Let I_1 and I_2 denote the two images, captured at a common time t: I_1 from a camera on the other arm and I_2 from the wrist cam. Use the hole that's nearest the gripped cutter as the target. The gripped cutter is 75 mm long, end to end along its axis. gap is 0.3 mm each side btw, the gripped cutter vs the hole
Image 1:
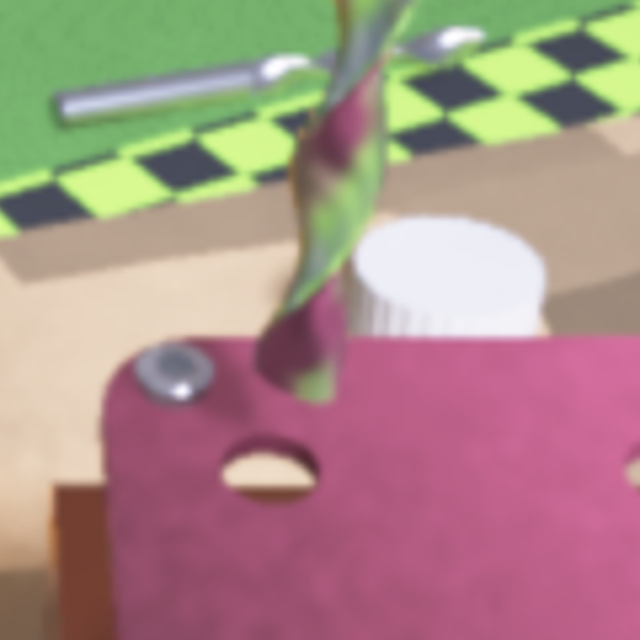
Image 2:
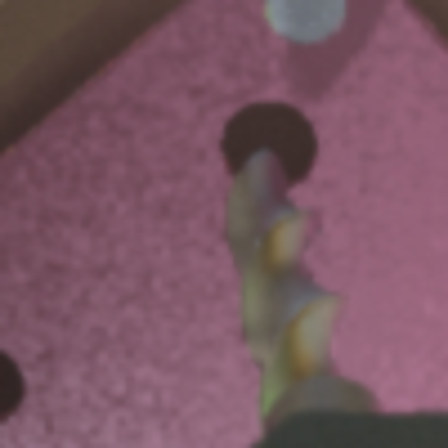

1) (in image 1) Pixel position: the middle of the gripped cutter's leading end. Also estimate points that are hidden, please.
(293, 382)

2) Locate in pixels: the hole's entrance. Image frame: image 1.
(271, 469)

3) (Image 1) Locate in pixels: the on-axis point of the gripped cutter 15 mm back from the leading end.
(329, 206)

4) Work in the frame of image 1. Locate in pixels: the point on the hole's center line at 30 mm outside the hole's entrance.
(322, 141)

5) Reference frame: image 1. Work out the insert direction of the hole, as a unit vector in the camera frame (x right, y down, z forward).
[0.00, 0.70, 0.72]

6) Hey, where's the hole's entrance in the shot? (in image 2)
(269, 147)

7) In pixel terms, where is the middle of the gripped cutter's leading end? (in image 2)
(266, 193)

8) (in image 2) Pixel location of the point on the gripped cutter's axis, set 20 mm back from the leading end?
(290, 289)

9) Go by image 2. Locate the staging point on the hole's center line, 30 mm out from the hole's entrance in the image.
(258, 289)

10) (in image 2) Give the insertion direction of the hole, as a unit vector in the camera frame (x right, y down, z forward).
[-0.03, -0.18, 0.98]

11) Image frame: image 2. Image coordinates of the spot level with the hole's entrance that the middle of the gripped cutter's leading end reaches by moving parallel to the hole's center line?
(269, 156)

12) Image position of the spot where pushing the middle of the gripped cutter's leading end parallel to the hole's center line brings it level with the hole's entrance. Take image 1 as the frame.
(279, 473)

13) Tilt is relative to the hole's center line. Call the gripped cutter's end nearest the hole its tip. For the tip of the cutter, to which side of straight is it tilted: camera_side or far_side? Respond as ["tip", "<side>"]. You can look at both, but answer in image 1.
["tip", "camera_side"]

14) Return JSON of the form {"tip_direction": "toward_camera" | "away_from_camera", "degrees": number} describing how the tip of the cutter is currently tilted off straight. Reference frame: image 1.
{"tip_direction": "toward_camera", "degrees": 5.0}

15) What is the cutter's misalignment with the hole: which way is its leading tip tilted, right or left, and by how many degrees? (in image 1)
Left, 1.7 degrees

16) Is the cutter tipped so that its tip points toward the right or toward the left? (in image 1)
Its tip points toward the left.
